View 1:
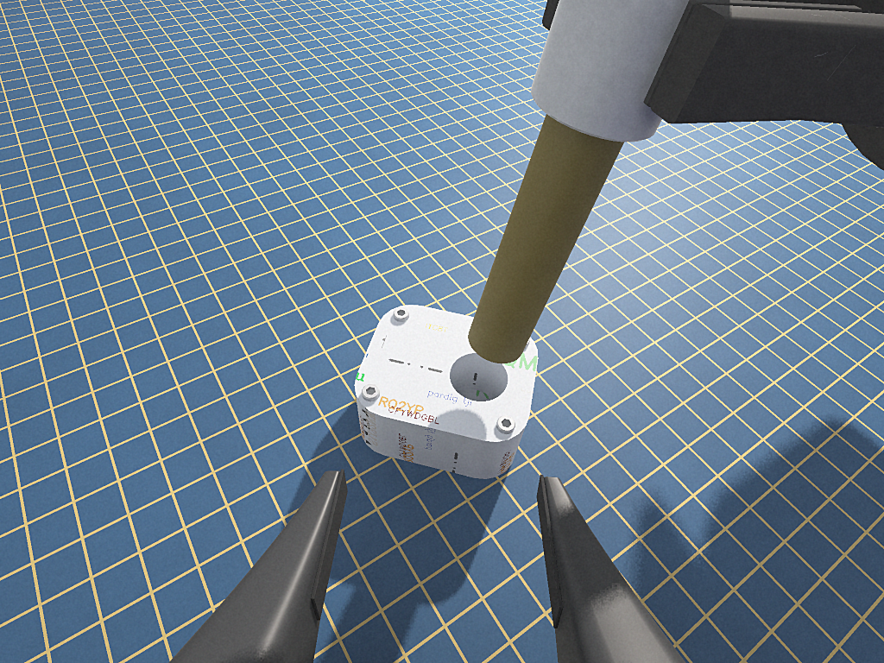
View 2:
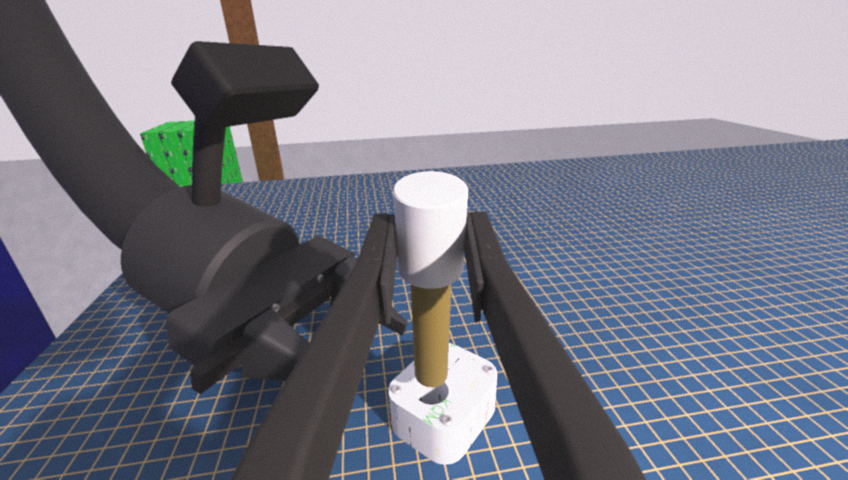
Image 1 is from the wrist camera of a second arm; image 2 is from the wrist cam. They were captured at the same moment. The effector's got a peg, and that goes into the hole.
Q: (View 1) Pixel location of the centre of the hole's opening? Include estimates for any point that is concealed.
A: [478, 376]
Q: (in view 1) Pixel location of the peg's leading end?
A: [495, 341]
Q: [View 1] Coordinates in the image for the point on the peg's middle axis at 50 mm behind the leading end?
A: [571, 159]
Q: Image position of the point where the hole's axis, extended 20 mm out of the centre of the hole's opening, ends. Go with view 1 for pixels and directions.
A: [487, 329]
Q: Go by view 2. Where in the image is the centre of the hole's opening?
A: [431, 390]
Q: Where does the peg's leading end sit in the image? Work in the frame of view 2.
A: [431, 372]
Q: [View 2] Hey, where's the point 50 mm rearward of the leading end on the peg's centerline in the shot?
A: [430, 287]
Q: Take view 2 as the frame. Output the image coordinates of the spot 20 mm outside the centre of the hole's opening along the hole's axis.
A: [430, 356]
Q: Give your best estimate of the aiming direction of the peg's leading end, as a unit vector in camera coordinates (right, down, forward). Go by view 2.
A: [0.01, 0.81, 0.59]
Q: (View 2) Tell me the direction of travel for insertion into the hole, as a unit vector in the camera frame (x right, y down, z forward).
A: [0.03, 0.90, 0.44]
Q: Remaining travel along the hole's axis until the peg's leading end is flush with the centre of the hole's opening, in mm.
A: 13.8 mm
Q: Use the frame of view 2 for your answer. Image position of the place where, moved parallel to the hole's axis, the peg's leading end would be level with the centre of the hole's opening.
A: [431, 396]
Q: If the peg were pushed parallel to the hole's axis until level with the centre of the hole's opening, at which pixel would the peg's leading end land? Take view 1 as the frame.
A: [488, 372]
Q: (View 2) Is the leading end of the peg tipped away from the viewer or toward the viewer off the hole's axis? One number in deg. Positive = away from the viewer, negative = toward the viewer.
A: +10
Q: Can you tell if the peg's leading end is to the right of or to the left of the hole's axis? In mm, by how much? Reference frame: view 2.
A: 0.0 mm
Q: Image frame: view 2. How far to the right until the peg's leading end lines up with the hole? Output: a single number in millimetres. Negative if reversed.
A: 0.0
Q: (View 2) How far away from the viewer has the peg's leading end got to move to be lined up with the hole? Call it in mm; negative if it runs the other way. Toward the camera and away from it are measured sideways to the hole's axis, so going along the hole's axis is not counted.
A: +3.1
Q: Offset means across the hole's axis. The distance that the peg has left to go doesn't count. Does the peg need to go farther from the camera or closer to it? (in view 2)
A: Farther from the camera, by 3.1 mm.
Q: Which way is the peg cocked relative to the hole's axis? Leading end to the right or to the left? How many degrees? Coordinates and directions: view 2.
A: left, 1°
